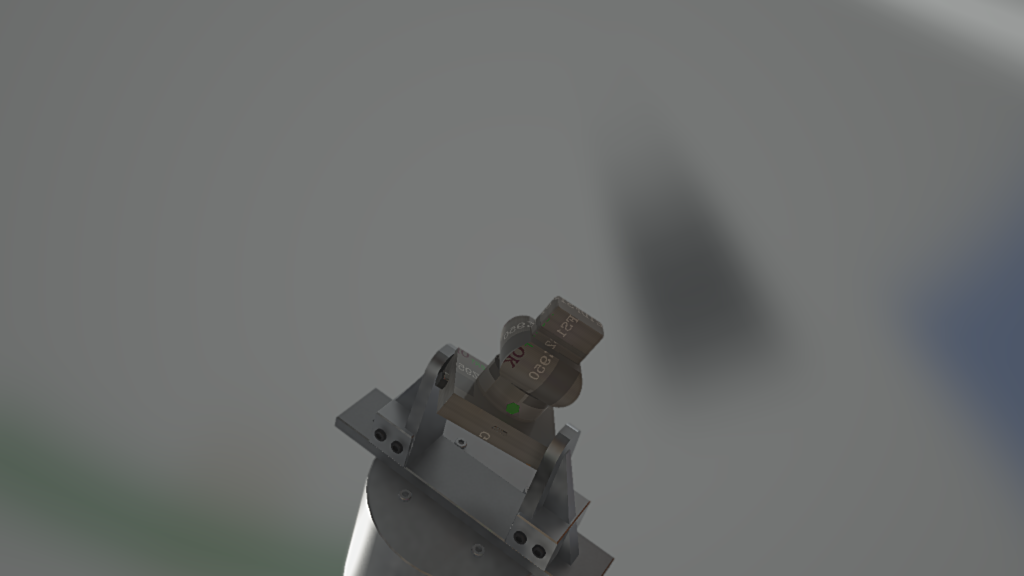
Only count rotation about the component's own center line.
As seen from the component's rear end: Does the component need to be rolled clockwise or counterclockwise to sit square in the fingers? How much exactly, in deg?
Counterclockwise, 31.8 deg
